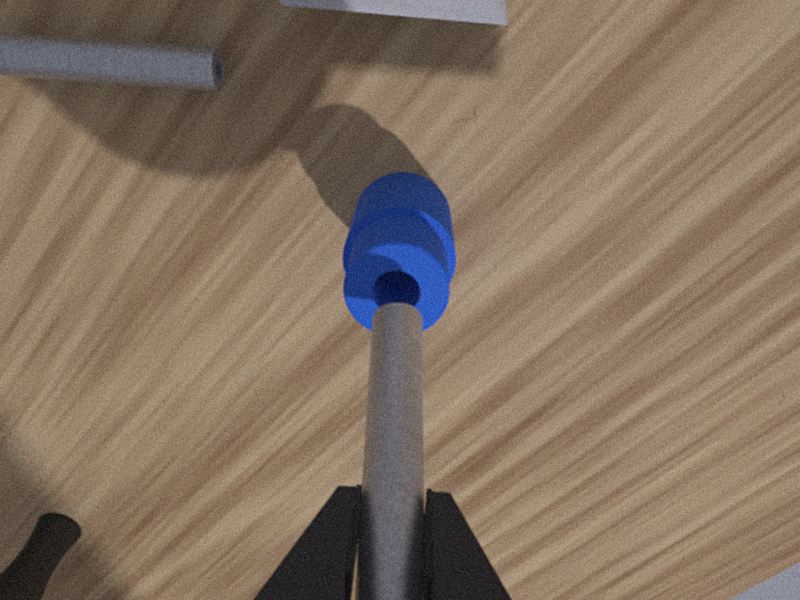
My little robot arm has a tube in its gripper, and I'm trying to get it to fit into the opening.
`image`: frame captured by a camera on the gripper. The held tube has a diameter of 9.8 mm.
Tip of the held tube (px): x=397, y=319
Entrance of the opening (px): x=396, y=292
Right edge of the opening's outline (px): x=420, y=294
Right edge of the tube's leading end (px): x=422, y=320
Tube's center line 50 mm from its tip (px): x=389, y=595
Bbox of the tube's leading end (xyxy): [372, 302, 422, 334]
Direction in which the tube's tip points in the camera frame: [0.02, -0.75, 0.66]
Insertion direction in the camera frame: [0.04, -0.46, 0.88]
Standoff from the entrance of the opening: 9.3 mm
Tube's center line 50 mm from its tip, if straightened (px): x=381, y=524
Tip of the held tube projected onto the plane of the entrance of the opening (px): x=399, y=297
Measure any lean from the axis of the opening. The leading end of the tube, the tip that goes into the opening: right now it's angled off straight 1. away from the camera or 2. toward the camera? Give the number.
2
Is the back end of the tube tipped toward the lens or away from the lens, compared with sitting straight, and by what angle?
Away from the lens, 21°
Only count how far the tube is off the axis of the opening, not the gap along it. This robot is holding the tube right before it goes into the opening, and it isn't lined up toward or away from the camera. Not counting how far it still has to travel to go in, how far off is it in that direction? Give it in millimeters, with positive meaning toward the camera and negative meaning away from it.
-1.0 mm
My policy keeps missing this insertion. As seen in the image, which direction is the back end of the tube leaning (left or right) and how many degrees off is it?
Right, 2 degrees
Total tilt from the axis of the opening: 21°
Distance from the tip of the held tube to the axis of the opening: 1.2 mm
